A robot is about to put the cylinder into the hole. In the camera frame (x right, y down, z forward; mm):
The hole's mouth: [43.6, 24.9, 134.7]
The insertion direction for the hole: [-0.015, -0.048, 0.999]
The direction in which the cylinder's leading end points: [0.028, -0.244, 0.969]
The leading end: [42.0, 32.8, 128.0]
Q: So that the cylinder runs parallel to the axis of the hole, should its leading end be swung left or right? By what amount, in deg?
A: 2° left
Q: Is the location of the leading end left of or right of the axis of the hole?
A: left
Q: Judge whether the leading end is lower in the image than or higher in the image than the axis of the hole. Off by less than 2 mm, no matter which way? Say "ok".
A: lower
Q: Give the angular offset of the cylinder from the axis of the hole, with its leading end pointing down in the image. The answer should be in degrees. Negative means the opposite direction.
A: -11
